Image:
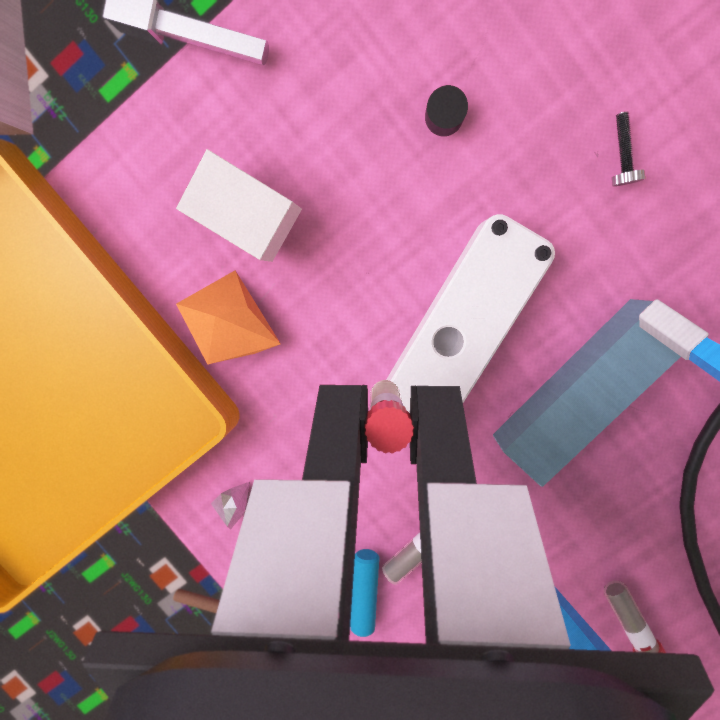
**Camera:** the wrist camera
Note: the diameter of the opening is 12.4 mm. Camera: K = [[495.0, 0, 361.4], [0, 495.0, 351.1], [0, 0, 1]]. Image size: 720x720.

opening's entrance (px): (448, 342)
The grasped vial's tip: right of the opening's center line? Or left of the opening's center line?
left
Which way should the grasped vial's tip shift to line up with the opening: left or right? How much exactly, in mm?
right, 25.7 mm
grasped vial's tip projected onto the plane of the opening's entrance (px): (385, 376)
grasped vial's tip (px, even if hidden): (385, 393)
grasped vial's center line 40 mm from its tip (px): (388, 428)
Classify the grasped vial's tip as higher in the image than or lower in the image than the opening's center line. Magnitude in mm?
lower, 14.7 mm
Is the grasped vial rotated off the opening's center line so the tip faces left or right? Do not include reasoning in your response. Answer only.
left
